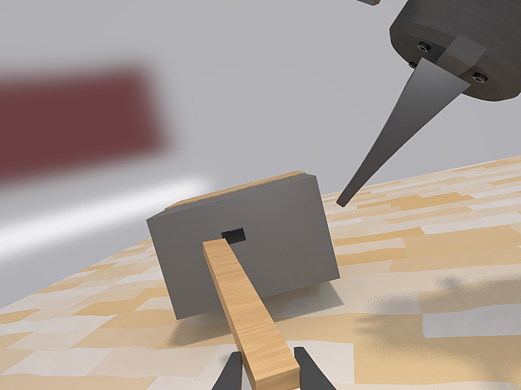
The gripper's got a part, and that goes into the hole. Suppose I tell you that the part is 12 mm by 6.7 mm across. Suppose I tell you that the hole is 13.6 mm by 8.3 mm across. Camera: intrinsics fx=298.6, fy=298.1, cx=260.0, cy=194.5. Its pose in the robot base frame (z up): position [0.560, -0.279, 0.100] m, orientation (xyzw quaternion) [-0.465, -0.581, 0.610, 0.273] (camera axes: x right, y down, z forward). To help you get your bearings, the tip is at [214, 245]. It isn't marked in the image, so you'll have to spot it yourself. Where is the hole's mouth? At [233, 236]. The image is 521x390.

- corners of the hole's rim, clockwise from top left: [220, 232], [242, 227], [246, 240], [224, 245]
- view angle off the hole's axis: 15°
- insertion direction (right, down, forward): [-0.02, -0.11, 0.99]
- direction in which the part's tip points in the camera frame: [-0.32, -0.23, 0.92]
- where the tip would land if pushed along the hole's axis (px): [219, 235]
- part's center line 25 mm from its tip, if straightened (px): [206, 261]
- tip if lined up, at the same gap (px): [230, 246]
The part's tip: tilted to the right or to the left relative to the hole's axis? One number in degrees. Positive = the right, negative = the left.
-18
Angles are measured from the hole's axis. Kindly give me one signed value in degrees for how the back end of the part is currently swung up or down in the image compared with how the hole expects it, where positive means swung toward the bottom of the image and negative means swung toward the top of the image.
+8°
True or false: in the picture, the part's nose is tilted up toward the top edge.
True
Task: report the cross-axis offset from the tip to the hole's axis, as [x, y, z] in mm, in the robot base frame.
[-3.7, 7.3, -2.7]
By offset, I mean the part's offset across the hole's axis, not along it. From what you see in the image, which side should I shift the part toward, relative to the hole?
The right
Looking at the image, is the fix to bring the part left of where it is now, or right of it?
The fix is to bring it right.
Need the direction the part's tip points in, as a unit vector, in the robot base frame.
[-0.73, -0.66, 0.20]
